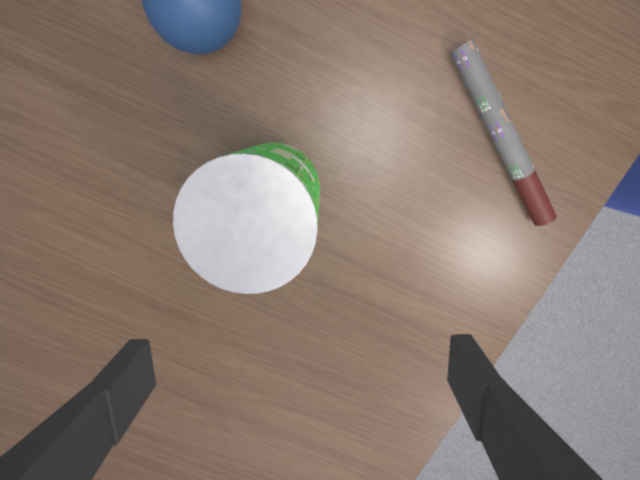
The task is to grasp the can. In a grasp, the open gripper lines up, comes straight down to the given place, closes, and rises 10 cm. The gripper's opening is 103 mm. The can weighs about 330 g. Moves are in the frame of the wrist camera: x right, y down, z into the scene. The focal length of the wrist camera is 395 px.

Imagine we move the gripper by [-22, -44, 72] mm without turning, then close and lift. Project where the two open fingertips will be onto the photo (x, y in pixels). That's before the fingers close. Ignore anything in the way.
[168, 238] and [361, 234]

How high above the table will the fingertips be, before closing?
96 mm

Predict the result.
It's held firmly, and lifts cleanly.
